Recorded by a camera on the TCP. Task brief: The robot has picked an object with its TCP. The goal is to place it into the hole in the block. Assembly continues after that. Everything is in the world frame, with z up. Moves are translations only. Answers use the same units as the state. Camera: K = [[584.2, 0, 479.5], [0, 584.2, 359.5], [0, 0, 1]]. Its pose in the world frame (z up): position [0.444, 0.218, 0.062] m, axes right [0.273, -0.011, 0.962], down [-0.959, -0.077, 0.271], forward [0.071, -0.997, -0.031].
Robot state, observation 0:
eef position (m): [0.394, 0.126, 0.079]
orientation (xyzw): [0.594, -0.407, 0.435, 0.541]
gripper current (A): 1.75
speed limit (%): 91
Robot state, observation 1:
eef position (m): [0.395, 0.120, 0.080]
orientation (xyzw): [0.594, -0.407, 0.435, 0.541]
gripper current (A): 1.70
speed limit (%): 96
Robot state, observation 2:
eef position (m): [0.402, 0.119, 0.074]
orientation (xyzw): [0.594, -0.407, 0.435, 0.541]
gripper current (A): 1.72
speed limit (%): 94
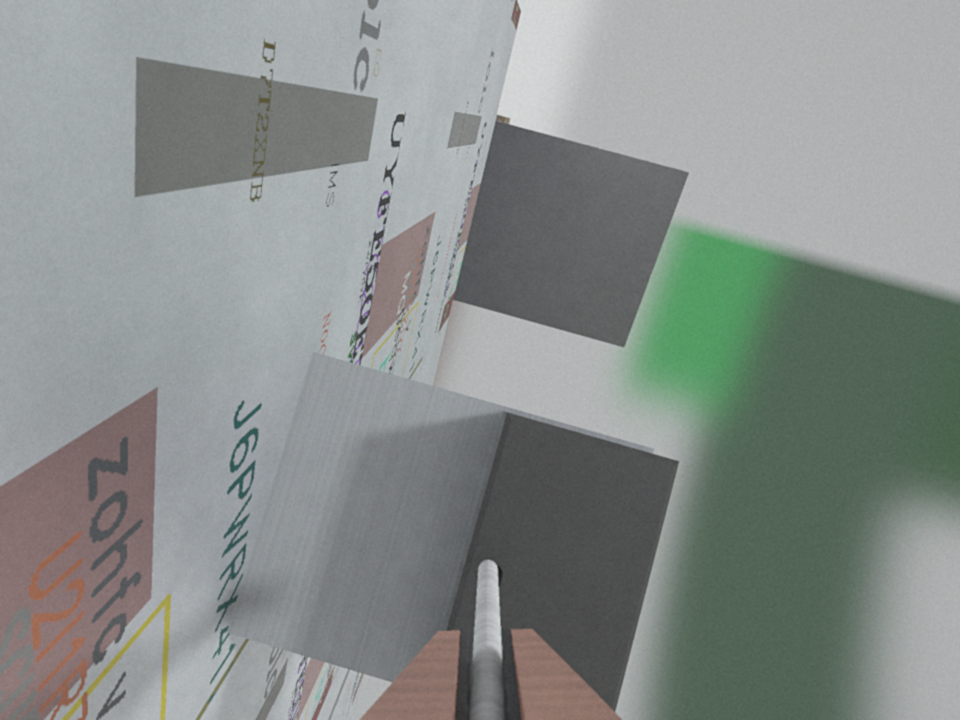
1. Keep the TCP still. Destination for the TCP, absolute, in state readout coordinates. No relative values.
[0.402, 0.119, 0.074]
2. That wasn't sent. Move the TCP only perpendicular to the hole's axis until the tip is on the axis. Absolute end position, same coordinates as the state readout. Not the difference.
[0.399, 0.119, 0.076]
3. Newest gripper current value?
1.72 A
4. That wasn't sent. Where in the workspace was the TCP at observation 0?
[0.394, 0.126, 0.079]
